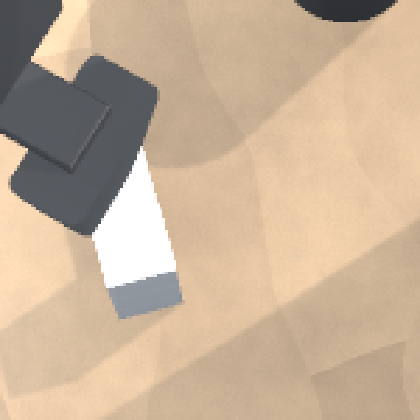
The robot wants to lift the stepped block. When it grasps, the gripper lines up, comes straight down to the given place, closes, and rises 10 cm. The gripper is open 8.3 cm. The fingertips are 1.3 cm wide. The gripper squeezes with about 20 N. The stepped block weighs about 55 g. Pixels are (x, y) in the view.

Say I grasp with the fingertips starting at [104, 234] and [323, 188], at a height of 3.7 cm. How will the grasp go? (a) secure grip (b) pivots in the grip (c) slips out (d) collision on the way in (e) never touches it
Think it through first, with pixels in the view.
Way in: a finger hits the stepped block at [101, 233].
Answer: d
